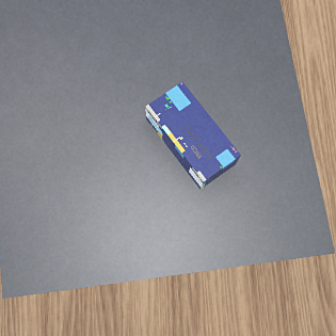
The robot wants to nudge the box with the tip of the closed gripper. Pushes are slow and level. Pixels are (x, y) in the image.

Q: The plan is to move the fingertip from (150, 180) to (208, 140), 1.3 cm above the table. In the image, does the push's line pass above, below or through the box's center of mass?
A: Below it

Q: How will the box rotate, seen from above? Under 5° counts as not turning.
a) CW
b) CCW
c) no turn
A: b
